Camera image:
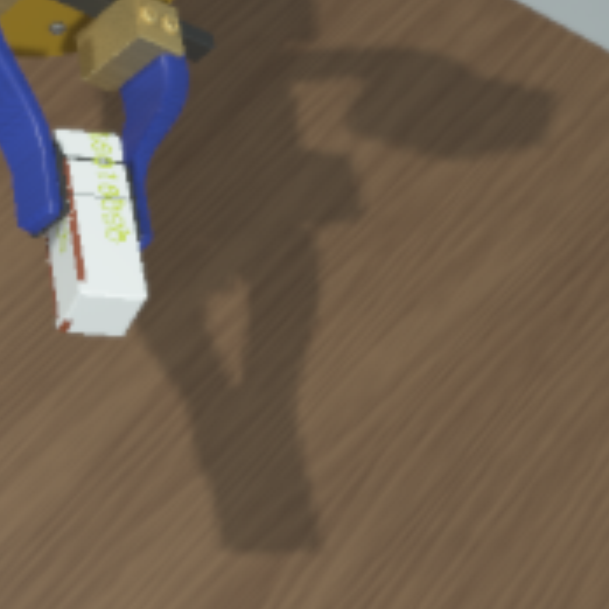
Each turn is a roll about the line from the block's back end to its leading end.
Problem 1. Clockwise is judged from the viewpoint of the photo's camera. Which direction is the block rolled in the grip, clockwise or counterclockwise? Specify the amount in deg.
21 degrees counterclockwise
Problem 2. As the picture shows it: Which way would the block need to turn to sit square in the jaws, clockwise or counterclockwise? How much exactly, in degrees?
21 degrees clockwise
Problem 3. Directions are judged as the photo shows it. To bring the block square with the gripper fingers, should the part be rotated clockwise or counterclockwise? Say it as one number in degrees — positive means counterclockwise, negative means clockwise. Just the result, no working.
-21
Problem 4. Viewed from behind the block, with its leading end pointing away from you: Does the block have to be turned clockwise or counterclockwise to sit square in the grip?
Counterclockwise
